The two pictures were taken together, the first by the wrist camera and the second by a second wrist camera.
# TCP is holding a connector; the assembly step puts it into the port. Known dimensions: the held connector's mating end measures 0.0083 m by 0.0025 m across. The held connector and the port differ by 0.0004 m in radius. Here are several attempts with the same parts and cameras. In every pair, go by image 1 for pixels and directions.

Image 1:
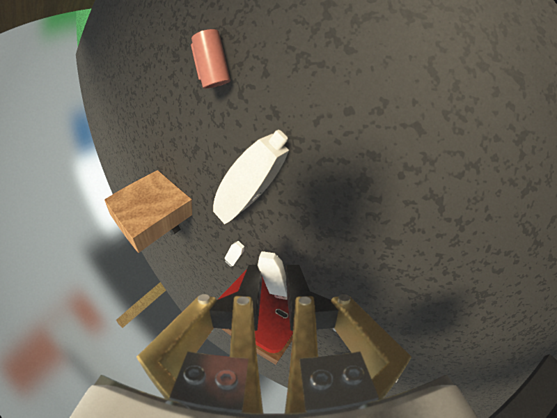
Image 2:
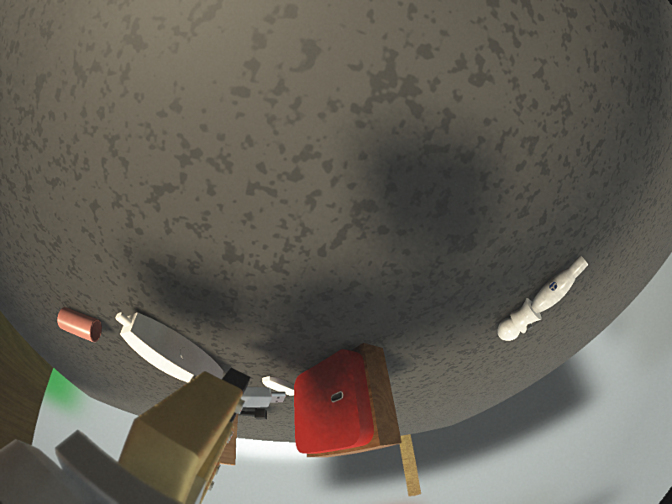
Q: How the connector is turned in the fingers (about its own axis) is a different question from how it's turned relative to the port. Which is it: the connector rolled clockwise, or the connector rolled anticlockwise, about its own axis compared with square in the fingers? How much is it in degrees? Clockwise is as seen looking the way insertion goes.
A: 18° clockwise
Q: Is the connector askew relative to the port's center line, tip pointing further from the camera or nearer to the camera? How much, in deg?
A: 4° further
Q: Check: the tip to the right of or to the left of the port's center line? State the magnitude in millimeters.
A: 3 mm left
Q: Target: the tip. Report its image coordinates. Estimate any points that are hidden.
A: [281, 297]
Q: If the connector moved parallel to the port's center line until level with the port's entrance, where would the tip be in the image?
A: [277, 316]

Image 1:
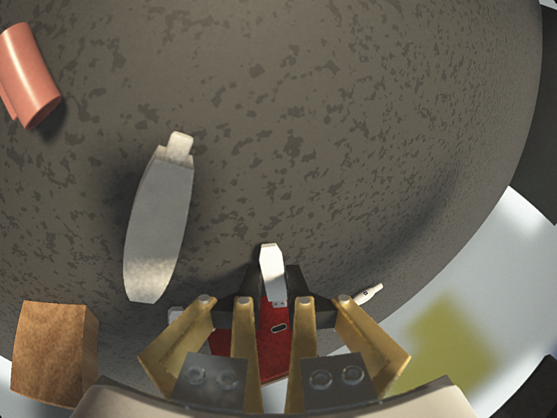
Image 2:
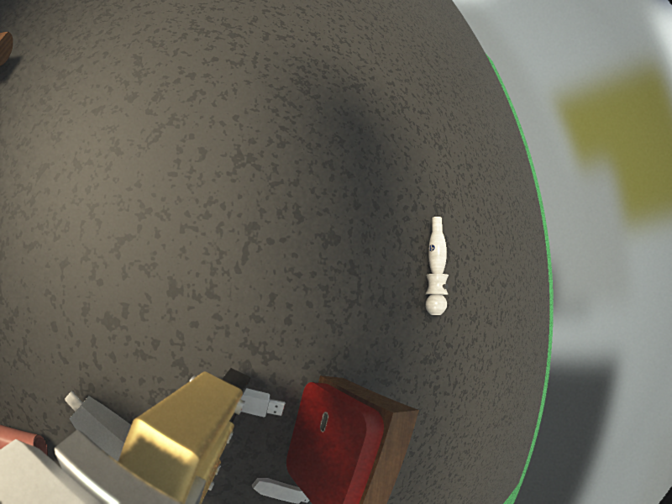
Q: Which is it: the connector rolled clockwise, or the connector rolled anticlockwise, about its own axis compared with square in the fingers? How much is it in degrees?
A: 1° clockwise
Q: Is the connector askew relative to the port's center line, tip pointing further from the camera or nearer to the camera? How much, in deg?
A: 17° nearer
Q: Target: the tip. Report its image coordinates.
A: [279, 306]
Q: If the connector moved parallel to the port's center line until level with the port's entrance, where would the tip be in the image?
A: [279, 317]

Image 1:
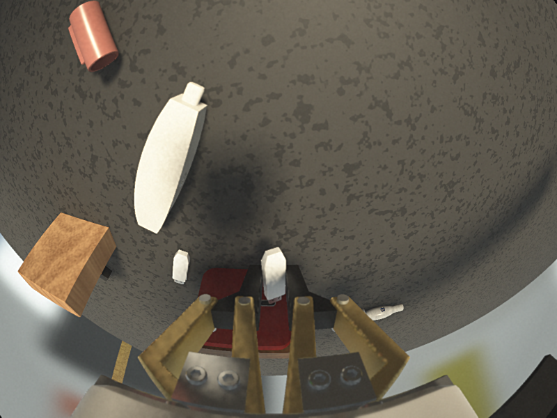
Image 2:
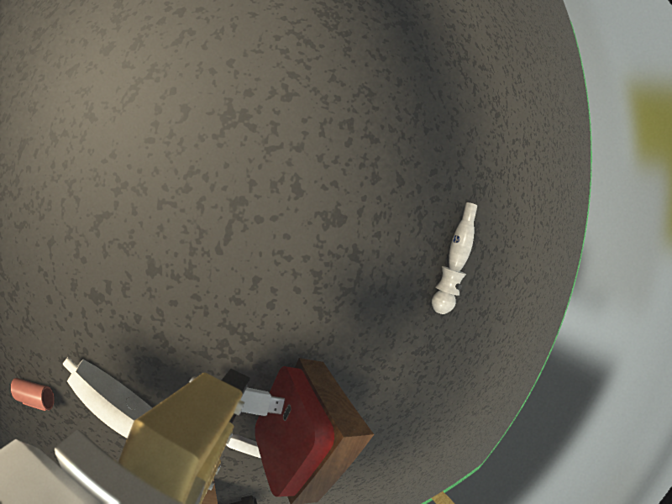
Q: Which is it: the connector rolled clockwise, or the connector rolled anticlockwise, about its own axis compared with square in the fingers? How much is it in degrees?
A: 24° anticlockwise
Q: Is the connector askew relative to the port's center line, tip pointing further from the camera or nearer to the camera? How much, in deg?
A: 5° nearer
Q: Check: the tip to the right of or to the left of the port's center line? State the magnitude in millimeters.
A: 5 mm right
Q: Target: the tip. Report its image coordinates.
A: [275, 300]
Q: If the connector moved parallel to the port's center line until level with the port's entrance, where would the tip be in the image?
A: [274, 303]
